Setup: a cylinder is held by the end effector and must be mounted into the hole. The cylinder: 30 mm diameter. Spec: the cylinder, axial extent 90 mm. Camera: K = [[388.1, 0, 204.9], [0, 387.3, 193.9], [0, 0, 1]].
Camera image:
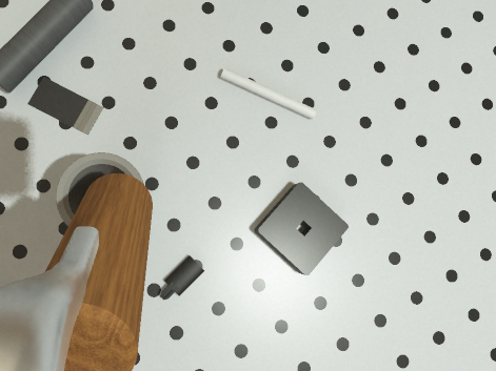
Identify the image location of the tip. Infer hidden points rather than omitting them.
(119, 202)
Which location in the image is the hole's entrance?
(101, 195)
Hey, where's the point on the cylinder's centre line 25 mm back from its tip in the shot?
(111, 229)
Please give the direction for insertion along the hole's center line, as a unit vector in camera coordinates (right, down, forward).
[-0.11, 0.10, 0.99]
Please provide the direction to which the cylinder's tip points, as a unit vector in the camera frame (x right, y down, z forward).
[-0.08, -0.39, 0.92]
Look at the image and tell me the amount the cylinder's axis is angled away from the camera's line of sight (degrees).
25.5
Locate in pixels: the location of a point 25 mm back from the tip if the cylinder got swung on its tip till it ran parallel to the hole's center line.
(112, 197)
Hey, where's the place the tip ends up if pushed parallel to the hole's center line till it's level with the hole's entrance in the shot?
(120, 204)
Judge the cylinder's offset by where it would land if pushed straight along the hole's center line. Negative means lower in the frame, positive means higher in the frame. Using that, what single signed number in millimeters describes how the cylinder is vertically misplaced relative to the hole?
-3.9 mm
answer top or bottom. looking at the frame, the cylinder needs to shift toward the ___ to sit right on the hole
top
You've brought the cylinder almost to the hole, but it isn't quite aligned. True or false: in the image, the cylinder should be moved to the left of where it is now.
True
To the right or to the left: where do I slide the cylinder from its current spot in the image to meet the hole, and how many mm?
To the left, 9.2 mm
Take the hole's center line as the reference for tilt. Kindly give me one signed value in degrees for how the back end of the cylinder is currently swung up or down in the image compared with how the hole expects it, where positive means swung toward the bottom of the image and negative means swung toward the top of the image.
+29.1°
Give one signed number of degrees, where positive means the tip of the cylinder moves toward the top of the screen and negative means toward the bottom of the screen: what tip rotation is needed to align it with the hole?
-29.1
